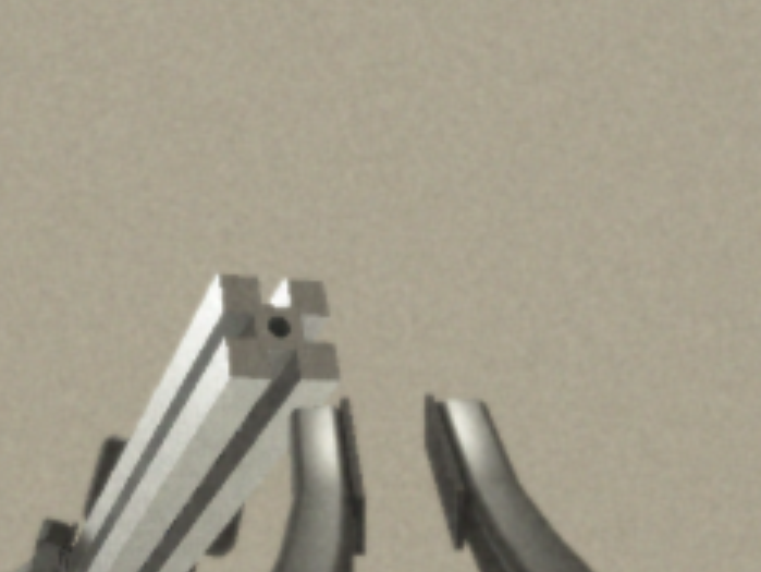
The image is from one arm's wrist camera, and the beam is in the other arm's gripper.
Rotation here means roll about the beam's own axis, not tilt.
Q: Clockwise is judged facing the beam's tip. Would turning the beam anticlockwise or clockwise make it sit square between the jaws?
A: clockwise
